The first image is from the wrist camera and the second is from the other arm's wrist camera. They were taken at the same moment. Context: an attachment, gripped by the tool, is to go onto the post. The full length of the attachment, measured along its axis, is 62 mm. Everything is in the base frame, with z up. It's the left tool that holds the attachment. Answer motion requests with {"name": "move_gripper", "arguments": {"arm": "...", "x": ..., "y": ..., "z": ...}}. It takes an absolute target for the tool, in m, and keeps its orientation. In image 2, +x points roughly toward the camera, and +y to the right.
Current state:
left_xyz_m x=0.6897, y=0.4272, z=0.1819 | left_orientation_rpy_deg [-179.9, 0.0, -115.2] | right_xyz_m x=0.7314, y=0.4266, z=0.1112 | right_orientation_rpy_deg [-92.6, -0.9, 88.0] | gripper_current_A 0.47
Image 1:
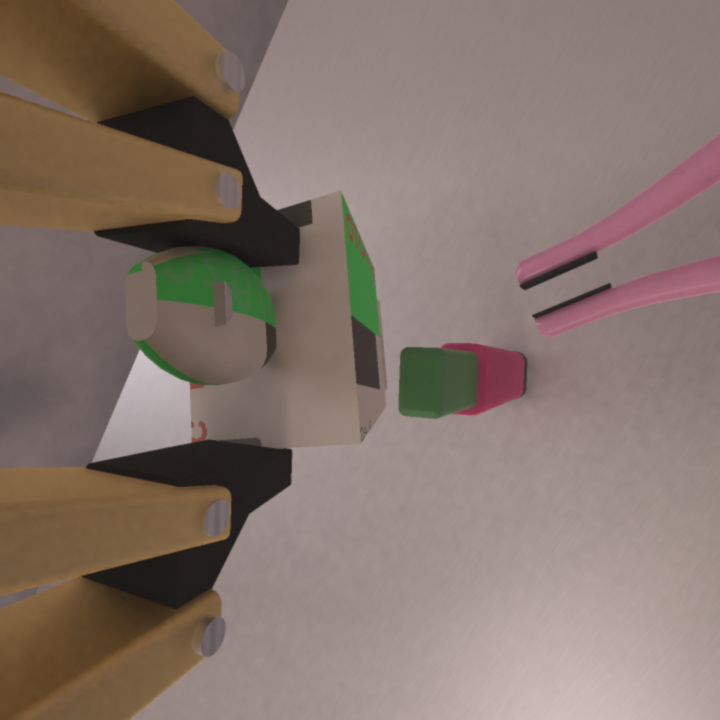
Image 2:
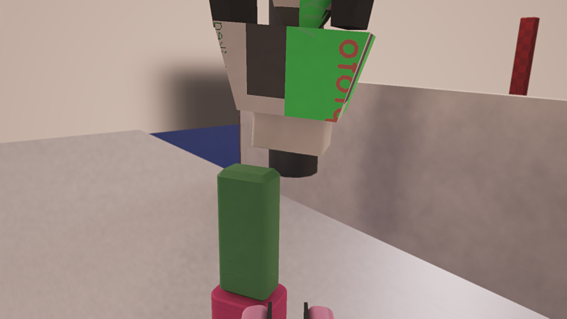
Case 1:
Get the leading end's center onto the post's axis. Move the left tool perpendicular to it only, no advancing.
{"name": "move_gripper", "arguments": {"arm": "left", "x": 0.7008, "y": 0.4139, "z": 0.1819}}
